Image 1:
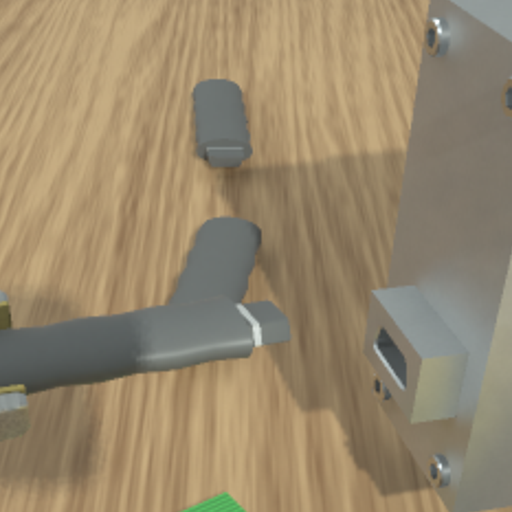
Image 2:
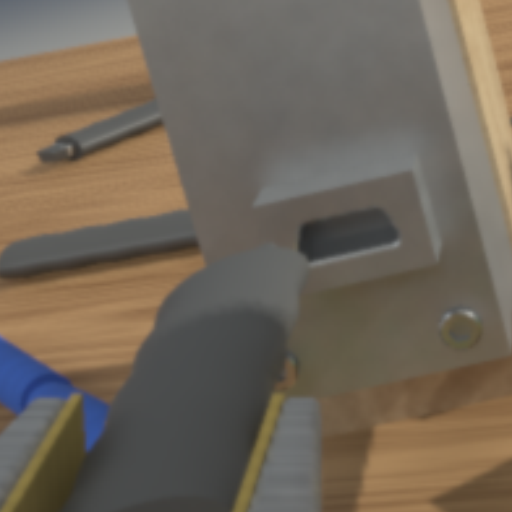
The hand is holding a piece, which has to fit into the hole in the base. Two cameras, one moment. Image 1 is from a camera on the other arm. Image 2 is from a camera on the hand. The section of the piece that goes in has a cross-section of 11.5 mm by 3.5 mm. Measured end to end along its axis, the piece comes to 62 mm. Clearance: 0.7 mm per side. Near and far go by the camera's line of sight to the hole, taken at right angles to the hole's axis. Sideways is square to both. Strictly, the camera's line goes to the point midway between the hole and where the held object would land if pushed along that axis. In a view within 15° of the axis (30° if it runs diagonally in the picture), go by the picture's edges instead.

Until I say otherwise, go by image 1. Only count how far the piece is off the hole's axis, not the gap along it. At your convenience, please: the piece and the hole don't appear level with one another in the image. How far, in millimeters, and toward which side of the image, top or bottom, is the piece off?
Toward the top, 8 mm

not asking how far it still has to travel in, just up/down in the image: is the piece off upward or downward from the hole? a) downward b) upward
b

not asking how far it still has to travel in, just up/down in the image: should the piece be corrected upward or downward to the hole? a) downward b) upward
a

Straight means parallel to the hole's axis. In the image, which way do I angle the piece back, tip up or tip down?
Tip down

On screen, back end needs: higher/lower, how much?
Higher, 2.2°

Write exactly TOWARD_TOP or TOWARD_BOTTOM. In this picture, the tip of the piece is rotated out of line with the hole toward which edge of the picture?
TOWARD_TOP

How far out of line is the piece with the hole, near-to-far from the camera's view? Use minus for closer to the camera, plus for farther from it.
+5 mm

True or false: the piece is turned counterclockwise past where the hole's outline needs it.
True

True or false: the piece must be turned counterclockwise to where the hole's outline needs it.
False

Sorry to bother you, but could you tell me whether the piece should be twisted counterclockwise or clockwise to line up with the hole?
Clockwise

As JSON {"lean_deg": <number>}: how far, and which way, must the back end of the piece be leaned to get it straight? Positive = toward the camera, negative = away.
{"lean_deg": -1.8}

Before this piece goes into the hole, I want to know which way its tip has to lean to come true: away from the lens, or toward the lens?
Toward the lens

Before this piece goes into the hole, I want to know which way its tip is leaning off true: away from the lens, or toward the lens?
Away from the lens
